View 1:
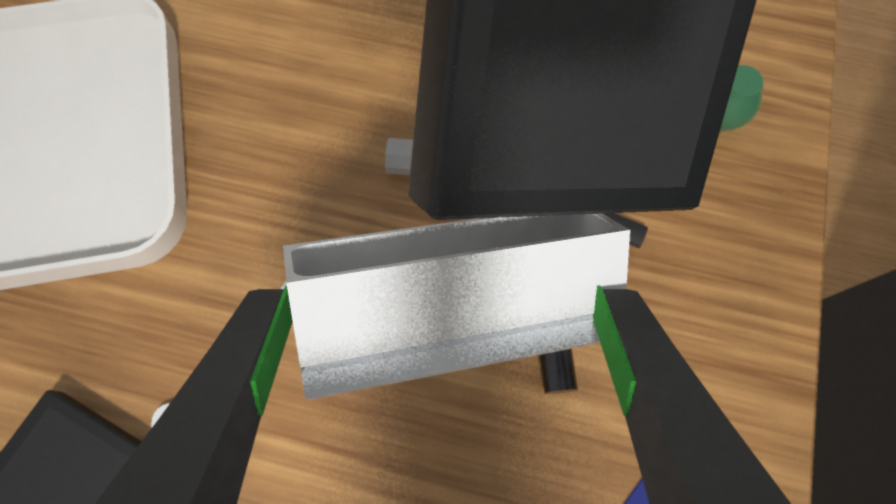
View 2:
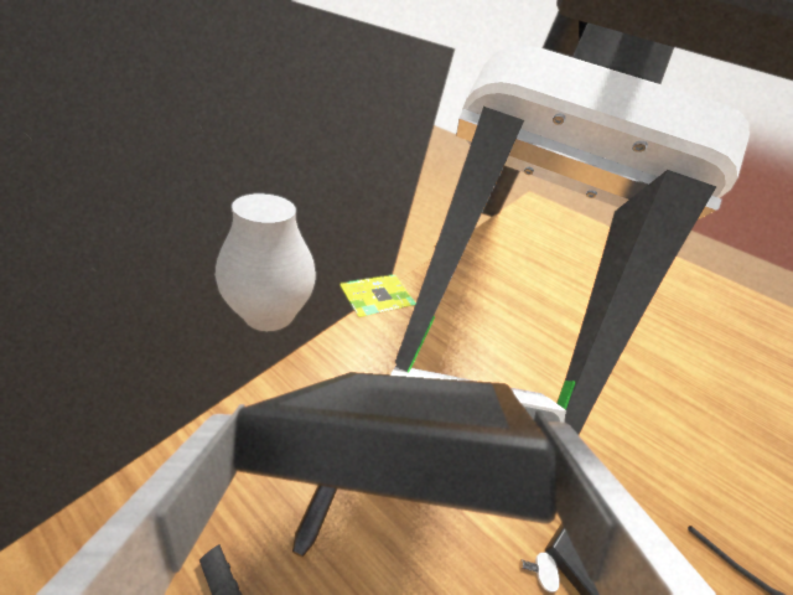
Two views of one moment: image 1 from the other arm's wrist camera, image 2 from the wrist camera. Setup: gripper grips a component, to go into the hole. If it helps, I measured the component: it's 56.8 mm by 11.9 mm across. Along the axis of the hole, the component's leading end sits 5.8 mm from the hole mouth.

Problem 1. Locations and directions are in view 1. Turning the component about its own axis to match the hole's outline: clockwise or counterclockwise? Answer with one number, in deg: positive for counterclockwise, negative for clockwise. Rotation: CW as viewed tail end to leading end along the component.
-8
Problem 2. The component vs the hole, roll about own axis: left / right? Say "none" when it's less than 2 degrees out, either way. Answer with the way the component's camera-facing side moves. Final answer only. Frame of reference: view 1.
Right
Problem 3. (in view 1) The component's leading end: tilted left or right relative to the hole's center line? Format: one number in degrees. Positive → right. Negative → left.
-9
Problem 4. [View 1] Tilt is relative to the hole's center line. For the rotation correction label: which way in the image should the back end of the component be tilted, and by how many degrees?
Left, 9°
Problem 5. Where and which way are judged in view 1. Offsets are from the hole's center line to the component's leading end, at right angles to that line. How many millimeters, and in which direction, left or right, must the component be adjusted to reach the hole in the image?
20 mm, left
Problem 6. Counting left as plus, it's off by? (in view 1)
-20 mm
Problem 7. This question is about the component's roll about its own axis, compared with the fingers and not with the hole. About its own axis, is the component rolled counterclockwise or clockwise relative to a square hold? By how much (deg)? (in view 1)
Clockwise, 1 degree
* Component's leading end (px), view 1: [561, 205]
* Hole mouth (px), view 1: [455, 237]
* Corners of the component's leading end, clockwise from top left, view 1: [411, 199], [658, 193], [694, 209], [434, 220]
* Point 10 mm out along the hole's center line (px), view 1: [452, 186]
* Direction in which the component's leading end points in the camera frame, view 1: [-0.11, 0.92, 0.38]
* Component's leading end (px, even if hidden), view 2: [423, 394]
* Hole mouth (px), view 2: [471, 418]
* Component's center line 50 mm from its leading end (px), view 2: [384, 445]
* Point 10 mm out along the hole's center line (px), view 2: [476, 428]
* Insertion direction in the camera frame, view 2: [0.09, 0.05, 0.99]
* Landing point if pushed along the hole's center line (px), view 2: [423, 389]
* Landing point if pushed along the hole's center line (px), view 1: [561, 235]
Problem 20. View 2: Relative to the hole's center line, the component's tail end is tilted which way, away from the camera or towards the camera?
Towards
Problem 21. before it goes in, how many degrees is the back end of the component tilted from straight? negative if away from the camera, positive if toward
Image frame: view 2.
+6°
